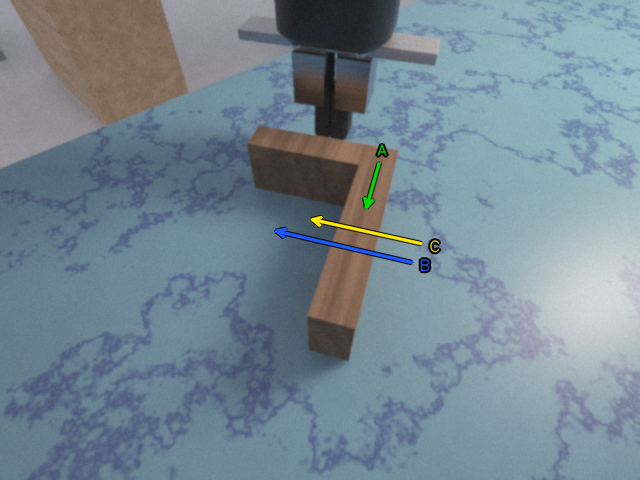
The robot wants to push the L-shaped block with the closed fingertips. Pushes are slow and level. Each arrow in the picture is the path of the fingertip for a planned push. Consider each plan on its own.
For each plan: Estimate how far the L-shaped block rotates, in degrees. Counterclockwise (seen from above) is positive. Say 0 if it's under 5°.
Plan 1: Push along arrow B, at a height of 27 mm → -47
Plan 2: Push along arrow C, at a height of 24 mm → -22
